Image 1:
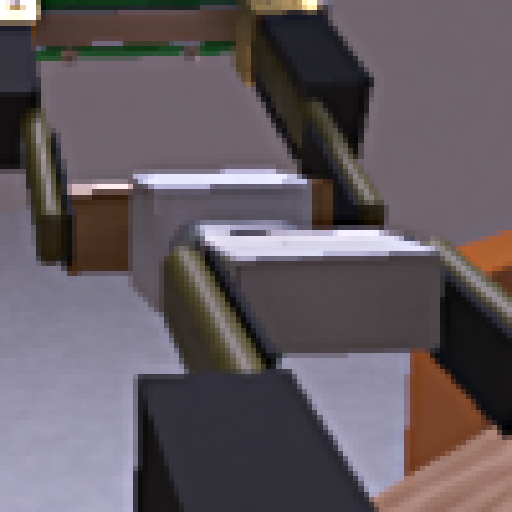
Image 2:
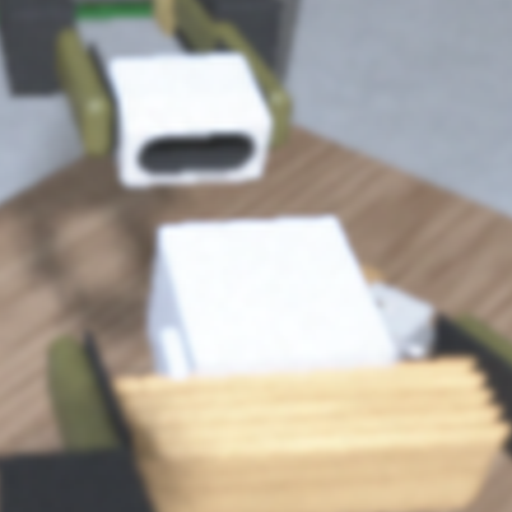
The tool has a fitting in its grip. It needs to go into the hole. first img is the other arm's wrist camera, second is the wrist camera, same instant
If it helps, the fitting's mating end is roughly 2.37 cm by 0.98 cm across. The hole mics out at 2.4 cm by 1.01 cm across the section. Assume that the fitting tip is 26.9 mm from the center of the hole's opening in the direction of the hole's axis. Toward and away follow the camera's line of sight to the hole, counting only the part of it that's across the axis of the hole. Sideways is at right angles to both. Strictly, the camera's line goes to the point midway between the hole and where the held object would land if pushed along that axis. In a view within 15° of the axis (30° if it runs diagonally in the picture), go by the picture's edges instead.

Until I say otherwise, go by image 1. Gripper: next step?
It's lined up and straight, so slide it straight in.
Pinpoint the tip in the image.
(245, 254)
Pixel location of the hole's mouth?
(289, 277)
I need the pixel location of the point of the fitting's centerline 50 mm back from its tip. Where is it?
(189, 223)
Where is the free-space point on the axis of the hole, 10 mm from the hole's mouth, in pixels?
(271, 267)
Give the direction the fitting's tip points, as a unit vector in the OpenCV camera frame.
[0.04, 0.18, -0.98]
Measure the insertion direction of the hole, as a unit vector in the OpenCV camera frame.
[0.04, 0.18, -0.98]
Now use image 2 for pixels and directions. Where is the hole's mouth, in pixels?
(196, 153)
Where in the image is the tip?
(226, 243)
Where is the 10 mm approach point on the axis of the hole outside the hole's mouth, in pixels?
(206, 185)
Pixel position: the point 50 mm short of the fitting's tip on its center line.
(299, 464)
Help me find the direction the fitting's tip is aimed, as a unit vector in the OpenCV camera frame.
[-0.07, -0.73, 0.68]
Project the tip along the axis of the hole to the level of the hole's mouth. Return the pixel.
(196, 154)
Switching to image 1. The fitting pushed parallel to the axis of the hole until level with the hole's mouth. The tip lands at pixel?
(289, 277)
